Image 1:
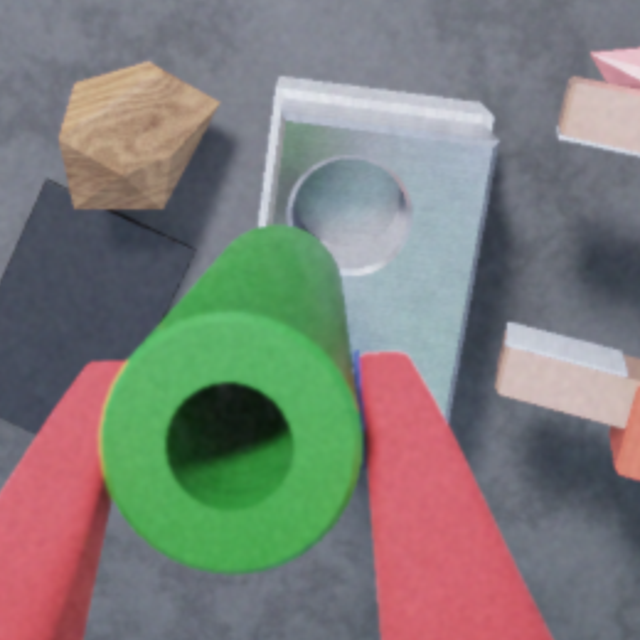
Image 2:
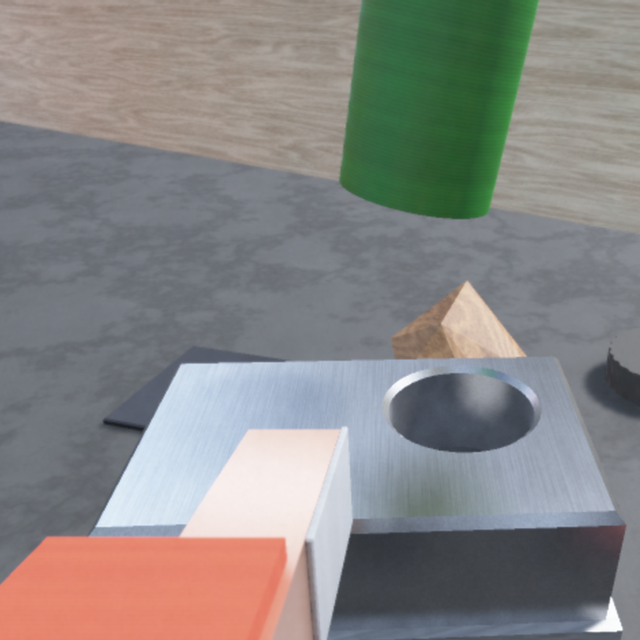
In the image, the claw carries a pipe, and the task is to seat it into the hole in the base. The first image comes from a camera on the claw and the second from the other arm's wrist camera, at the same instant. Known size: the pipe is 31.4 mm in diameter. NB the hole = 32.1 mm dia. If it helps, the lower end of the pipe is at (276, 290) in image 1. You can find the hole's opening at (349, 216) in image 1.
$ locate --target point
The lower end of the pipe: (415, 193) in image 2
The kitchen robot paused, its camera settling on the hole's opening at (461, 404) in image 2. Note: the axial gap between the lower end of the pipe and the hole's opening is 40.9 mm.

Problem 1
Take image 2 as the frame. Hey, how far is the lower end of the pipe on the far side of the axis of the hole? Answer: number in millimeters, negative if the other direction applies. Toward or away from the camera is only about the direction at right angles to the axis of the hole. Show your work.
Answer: Image 2: tip at (415, 193), hole at (461, 404)
Image 1: tip at (276, 290), hole at (349, 216)
Let g be the gap along the axis, d the offset away from image 2's camera, and s the offset to the right in image 2
s ≈ -10.2 mm
In image 2 it looks 43.3 mm out along the axis: 0.84 g + 0.54 d + 0.02 s = 43.3
In image 1 it looks -19.3 mm across the axis (right is positive): -0.95 d + 0.32 s = -19.3
Solving: g = 40.9 mm, d = 16.9 mm
So: 16.9
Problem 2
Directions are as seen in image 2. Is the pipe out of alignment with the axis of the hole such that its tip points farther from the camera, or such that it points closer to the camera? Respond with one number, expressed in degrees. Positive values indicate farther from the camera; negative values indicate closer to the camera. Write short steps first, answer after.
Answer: If it were straight, the pipe would be seen about 74° from end-on
It's seen about 77° from end-on
Its tail end leans 77 - 74 = 3° farther from the camera, so its tip points closer to the camera
So: -3
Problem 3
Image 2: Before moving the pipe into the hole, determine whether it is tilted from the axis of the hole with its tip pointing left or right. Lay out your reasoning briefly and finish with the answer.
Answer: Tip at (415, 193)
30 mm back along its center line: (444, 31)
If it were straight, that would be at (413, 27)
The difference has a component of 31.1 px right
At about 5.45 px/mm, that's 31.1 / 5.45 = 5.7 mm
Its tail end leans asin(5.7 / 30) = 11° that way, so its tip points left
So: left
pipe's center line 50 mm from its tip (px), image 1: (263, 333)
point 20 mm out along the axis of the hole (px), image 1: (352, 237)
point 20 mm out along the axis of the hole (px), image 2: (464, 322)
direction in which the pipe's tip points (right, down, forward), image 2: [-0.20, 0.84, 0.50]
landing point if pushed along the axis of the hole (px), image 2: (417, 366)
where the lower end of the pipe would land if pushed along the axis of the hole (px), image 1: (282, 239)
